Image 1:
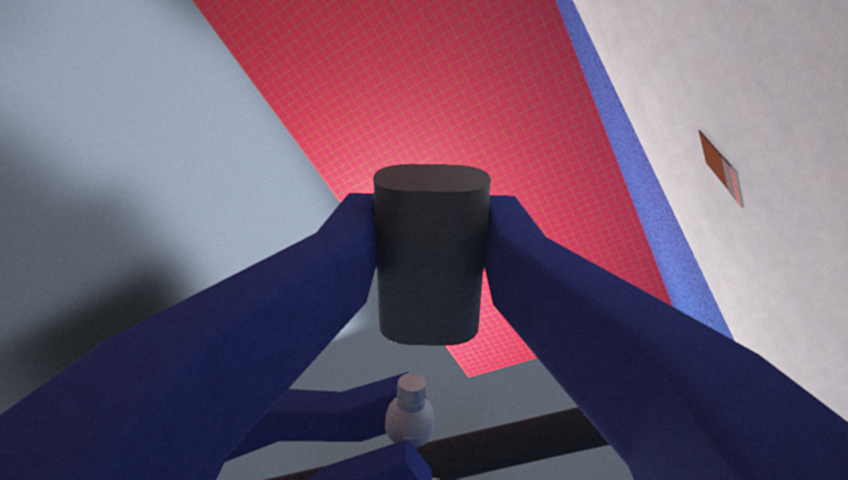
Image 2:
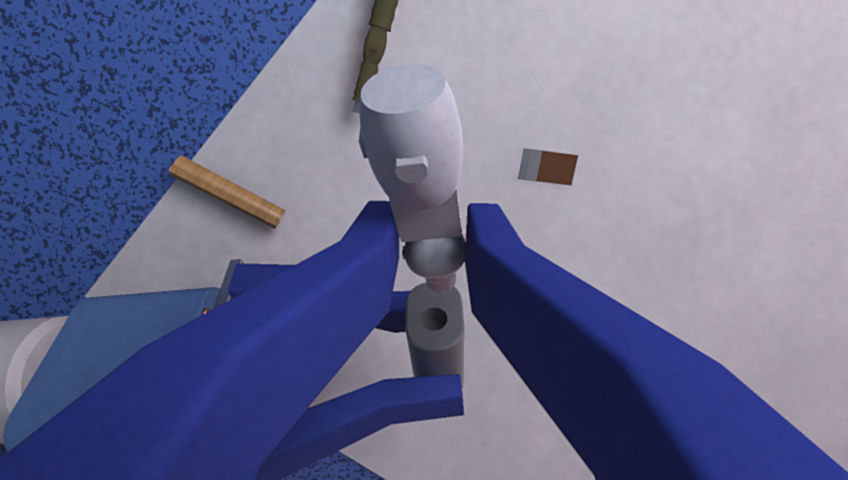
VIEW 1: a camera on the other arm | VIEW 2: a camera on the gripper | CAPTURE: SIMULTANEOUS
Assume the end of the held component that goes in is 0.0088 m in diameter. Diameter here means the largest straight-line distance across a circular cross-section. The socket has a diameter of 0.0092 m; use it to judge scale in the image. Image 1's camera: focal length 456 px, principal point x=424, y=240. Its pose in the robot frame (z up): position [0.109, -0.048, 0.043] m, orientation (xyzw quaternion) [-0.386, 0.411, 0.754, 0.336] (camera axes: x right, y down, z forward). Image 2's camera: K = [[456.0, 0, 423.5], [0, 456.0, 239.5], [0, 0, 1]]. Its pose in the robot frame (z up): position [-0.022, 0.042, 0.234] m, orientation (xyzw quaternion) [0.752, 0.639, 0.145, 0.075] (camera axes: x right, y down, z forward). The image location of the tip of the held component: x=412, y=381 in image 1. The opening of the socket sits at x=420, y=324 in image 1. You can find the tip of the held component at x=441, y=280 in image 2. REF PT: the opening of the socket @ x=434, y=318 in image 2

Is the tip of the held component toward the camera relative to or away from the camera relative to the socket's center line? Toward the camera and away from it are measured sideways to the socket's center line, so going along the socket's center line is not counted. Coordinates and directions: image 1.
Away
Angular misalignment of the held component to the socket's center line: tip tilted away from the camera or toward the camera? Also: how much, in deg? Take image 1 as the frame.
4° away
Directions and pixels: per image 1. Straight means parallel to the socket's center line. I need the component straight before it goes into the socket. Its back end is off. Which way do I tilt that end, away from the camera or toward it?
Away from the camera.
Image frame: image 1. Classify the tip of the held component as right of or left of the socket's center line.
Left
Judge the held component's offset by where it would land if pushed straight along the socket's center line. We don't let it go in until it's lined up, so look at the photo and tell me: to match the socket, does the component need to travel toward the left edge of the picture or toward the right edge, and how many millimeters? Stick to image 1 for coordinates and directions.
Toward the right edge, 2.3 mm
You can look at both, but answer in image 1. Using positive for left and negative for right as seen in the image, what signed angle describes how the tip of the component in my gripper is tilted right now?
-3°
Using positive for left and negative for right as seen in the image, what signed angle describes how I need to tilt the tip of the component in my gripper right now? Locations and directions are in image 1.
3°
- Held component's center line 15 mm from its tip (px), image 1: x=409, y=420
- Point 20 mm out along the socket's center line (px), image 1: x=419, y=379
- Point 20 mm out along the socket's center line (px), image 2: x=431, y=283
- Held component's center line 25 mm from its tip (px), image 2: x=430, y=225
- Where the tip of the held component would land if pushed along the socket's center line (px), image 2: x=443, y=324
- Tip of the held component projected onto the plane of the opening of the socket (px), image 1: x=412, y=317
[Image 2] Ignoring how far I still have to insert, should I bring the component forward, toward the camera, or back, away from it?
I should bring it back.
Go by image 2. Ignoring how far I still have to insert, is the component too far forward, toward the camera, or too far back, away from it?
It's too far forward.
